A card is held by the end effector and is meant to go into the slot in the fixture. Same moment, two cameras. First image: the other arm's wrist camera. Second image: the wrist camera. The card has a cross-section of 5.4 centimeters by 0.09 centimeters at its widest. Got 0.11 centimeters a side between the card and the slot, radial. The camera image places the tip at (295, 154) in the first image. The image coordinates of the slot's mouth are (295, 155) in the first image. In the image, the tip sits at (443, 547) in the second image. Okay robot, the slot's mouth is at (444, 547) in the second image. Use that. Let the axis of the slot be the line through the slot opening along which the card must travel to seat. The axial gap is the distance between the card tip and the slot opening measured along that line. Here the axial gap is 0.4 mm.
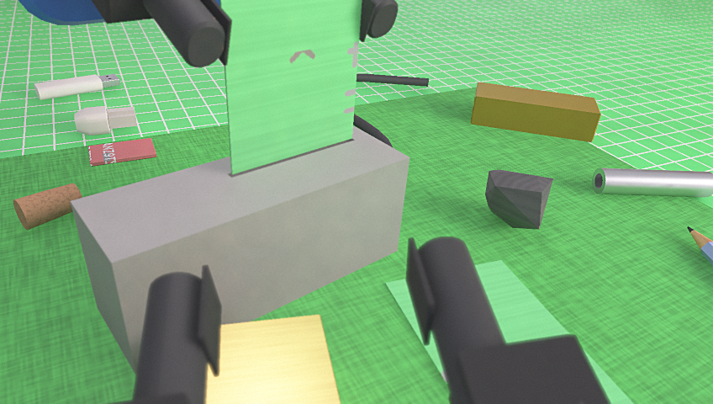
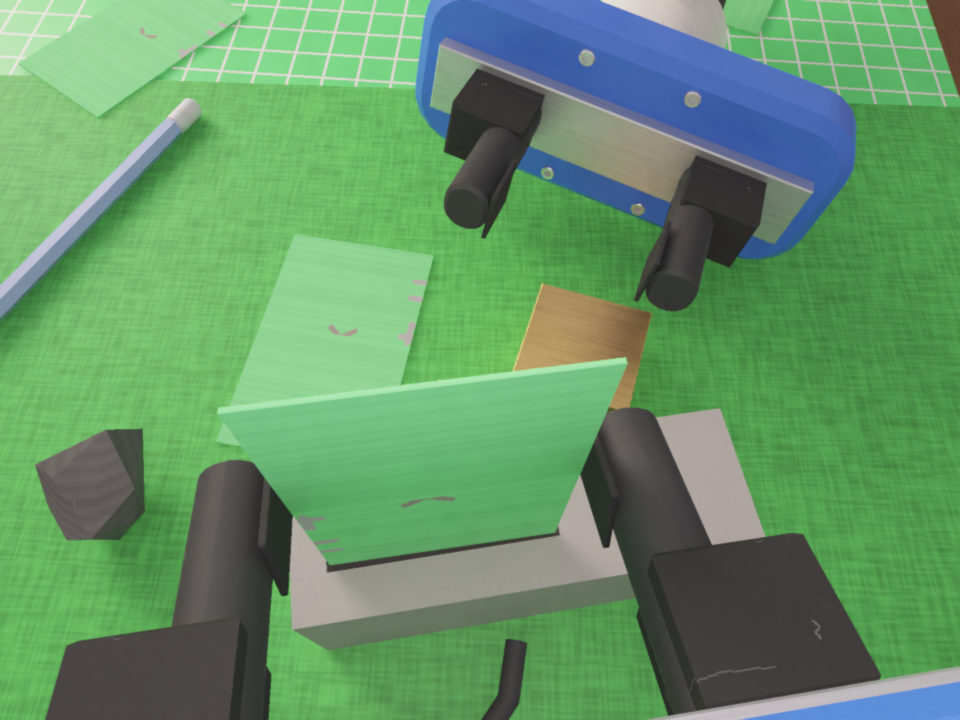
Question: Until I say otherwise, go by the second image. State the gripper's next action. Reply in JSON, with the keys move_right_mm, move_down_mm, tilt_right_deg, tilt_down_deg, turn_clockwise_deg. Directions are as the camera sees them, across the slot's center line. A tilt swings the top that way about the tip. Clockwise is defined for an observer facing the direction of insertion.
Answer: {"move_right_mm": 0.1, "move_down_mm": 0.0, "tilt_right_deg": 0, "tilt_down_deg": 1, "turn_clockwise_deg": -1}
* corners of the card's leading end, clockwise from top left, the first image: (234, 172), (348, 138), (349, 139), (236, 173)
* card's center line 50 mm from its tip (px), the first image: (297, 21)
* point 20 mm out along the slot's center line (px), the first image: (296, 106)
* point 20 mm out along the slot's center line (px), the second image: (441, 525)
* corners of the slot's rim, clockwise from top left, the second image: (325, 560), (557, 523), (560, 535), (326, 572)
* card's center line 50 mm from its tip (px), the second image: (436, 476)
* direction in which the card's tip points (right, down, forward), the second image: [-0.02, 0.48, 0.88]
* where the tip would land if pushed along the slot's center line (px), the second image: (443, 547)
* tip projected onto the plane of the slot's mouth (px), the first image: (295, 155)
